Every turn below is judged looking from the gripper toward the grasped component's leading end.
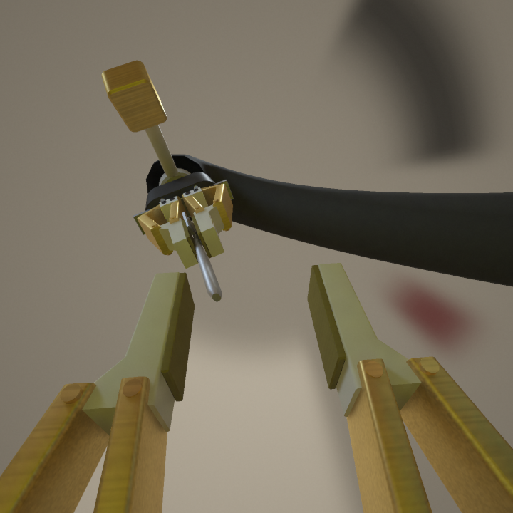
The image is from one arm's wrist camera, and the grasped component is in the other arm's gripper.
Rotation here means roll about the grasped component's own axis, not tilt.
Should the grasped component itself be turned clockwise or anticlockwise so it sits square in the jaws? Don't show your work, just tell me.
anticlockwise
